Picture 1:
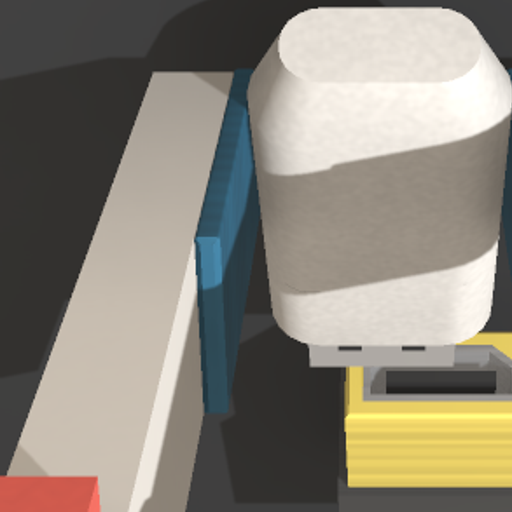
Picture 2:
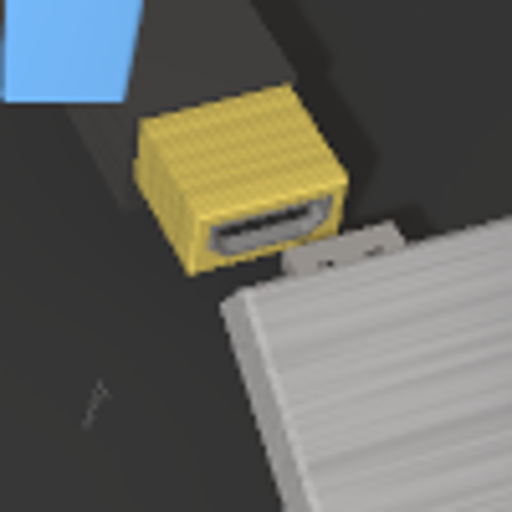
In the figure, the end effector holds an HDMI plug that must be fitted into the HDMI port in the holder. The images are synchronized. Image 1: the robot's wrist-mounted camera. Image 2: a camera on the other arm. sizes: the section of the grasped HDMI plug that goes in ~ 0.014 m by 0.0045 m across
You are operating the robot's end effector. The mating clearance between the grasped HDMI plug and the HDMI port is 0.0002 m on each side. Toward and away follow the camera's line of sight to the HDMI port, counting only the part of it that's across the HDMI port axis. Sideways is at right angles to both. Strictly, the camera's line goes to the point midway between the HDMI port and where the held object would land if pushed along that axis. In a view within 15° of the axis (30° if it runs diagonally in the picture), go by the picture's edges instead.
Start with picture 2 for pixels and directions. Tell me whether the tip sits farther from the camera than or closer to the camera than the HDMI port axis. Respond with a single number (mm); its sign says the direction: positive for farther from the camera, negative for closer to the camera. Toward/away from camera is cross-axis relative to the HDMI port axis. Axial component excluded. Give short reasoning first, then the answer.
Picture 2: tip at (334, 247), HDMI port at (269, 228)
Picture 1: tip at (382, 347), HDMI port at (441, 373)
Let g be the gap along the axis, d the offset away from picture 2's camera, and s the offset to the right in picture 2
s ≈ 5.3 mm
In picture 2 it looks 5.8 mm out along the axis: 0.81 g + 0.59 d - 0.01 s = 5.8
In picture 1 it looks -6.0 mm across the axis (right is positive): -0.51 d - 0.86 s = -6.0
Solving: g = 5.2 mm, d = 2.8 mm
Answer: 2.8
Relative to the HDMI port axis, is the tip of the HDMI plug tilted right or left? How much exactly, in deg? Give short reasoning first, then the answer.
Tip at (334, 247)
10 mm back along its center line: (372, 308)
If it were straight, that would be at (372, 308)
The difference has a component of 0.1 px right
At about 8.76 px/mm, that's 0.1 / 8.76 = 0.0 mm
Its back end leans asin(0.0 / 10) = 0° that way
Answer: 0°
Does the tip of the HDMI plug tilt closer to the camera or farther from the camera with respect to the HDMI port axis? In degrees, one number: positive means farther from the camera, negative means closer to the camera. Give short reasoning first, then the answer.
If it were straight, the HDMI plug would be seen about 55° from end-on
It's seen about 55° from end-on
Its back end leans 55 - 55 = 0°
Answer: 0
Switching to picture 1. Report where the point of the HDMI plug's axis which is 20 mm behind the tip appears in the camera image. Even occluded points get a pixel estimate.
(381, 239)
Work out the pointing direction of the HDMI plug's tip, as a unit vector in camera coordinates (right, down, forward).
[0.00, 0.57, 0.82]
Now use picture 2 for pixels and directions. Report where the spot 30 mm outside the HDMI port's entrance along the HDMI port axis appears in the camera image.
(382, 416)
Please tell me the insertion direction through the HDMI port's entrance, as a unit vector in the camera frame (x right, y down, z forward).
[-0.33, -0.69, 0.64]
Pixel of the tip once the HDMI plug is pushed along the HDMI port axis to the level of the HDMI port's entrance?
(315, 216)
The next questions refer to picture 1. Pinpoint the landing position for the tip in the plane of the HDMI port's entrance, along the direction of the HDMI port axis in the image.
(382, 372)
